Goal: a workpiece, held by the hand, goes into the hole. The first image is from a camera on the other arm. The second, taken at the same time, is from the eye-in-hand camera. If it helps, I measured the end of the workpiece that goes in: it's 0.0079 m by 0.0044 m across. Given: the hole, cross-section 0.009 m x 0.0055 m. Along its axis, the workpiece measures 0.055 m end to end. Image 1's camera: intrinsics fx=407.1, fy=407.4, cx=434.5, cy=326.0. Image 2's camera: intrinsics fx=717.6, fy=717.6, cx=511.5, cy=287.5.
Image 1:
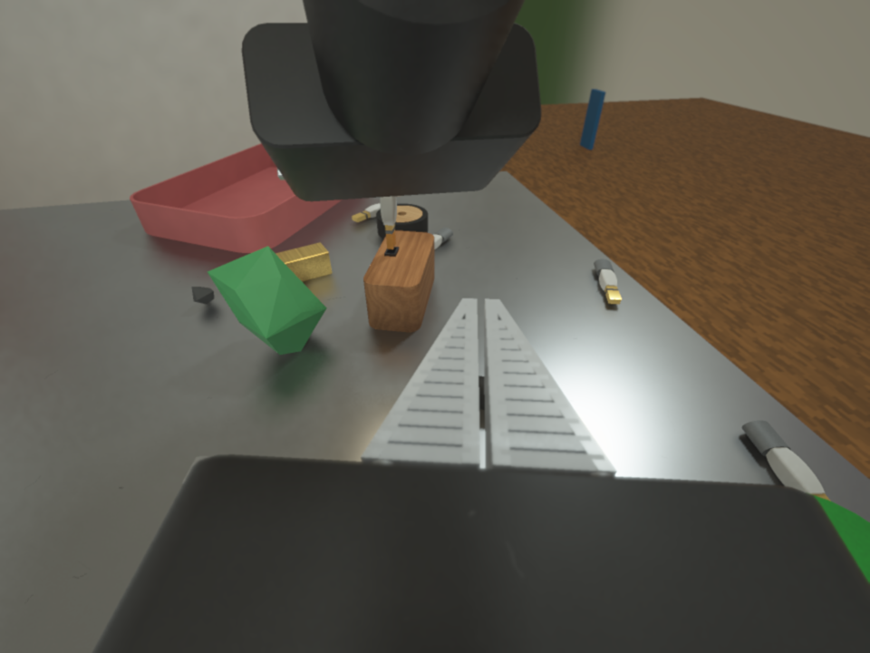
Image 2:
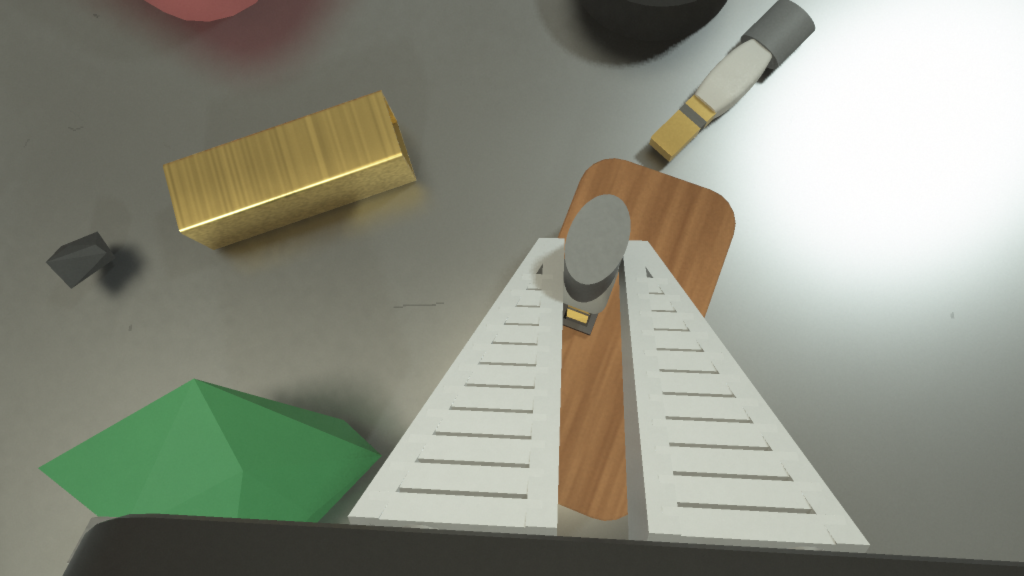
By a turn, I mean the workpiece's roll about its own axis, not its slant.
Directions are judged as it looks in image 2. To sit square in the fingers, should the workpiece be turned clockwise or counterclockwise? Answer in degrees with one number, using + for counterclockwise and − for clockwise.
19
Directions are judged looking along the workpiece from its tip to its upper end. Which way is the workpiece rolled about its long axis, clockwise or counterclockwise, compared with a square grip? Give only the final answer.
counterclockwise
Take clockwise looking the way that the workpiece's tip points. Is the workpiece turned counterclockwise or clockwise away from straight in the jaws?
clockwise
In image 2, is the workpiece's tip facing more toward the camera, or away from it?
away
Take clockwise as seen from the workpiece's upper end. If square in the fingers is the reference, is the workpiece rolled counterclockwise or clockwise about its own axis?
clockwise
